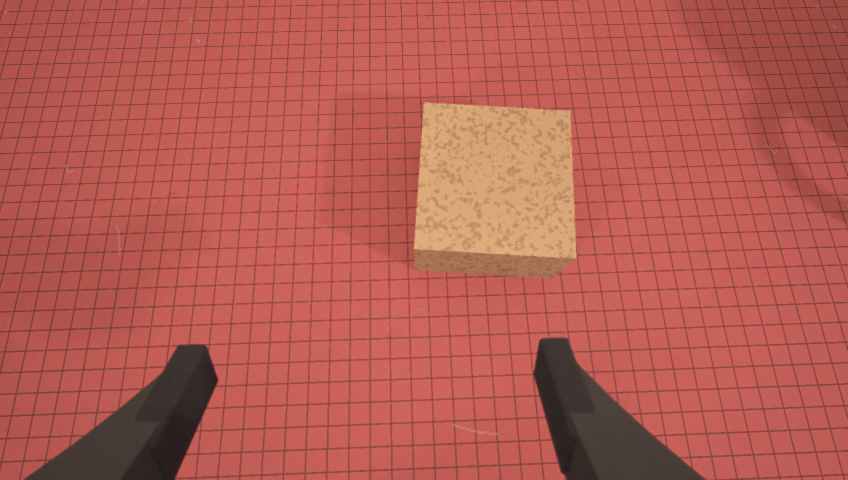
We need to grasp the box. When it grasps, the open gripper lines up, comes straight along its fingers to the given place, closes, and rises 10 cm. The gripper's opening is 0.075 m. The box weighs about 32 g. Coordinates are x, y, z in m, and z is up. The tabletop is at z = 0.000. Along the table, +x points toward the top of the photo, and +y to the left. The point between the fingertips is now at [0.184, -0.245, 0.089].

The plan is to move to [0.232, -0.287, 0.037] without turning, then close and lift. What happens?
The fingers miss it, and close on air.

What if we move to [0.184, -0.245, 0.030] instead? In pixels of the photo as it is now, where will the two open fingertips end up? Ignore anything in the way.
[283, 372] and [496, 367]

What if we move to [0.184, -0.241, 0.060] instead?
[243, 368] and [500, 363]

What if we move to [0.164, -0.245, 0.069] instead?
[235, 443] and [523, 437]

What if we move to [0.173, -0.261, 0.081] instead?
[288, 411] and [596, 405]

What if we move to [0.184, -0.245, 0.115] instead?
[155, 354] and [568, 346]

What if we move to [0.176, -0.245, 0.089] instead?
[208, 399] and [538, 393]

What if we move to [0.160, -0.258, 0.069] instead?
[284, 463] and [574, 456]
